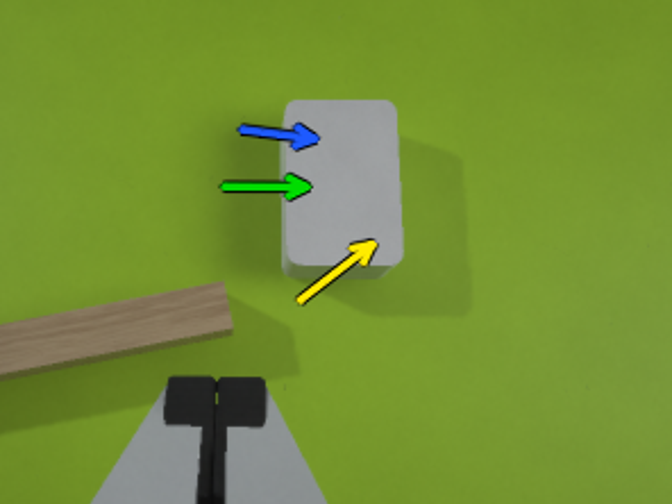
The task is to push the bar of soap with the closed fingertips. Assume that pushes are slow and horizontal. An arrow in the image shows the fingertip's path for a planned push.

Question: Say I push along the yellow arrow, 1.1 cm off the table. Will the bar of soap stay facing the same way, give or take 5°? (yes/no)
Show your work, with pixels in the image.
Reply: The push goes from (300, 300) to (372, 244).
In the image, it goes mostly right.
The center of mass is at (337, 190).
The push's line passes below the center of mass.
Pushing right, below the center of mass, turns it counterclockwise.
Answer: no
